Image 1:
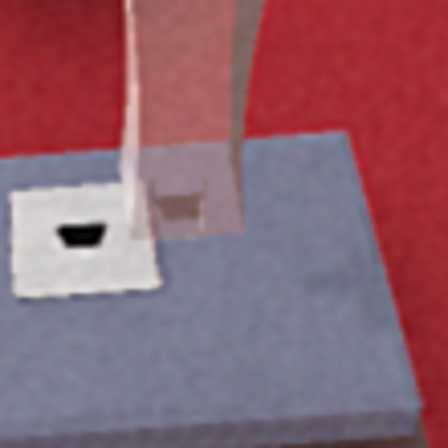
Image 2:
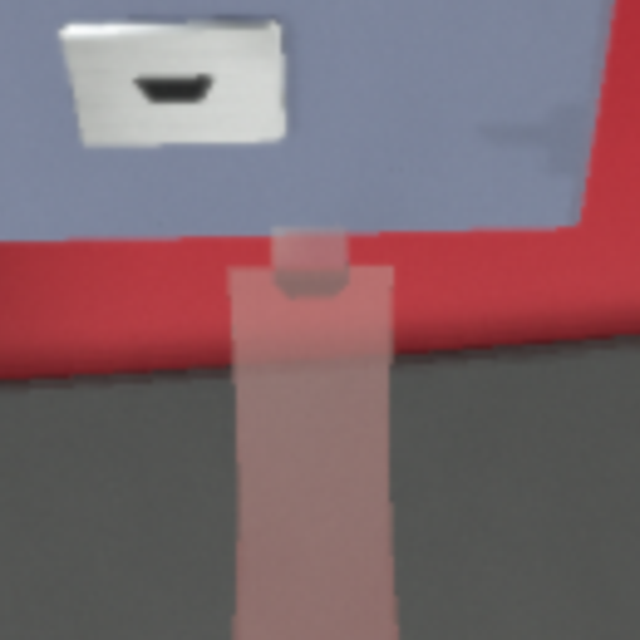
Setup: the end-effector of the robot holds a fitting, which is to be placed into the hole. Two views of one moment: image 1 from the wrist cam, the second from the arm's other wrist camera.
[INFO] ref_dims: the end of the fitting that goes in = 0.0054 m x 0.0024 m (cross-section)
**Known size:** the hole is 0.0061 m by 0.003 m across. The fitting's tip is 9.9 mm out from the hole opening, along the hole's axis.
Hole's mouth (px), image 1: (82, 235)
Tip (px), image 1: (179, 230)
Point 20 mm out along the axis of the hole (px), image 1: (78, 140)
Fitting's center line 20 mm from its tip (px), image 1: (184, 123)
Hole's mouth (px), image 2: (175, 89)
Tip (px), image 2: (310, 235)
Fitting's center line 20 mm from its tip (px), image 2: (313, 469)
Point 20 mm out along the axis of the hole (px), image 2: (165, 307)
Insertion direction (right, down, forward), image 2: [-0.03, -0.76, 0.65]
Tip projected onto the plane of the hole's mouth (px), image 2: (308, 134)
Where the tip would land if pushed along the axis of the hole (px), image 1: (177, 274)
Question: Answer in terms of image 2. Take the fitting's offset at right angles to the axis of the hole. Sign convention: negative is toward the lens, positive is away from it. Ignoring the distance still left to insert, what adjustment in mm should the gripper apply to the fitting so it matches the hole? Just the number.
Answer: -4.9
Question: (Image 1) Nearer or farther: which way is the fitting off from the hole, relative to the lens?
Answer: Nearer
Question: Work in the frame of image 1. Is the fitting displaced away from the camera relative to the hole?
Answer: No
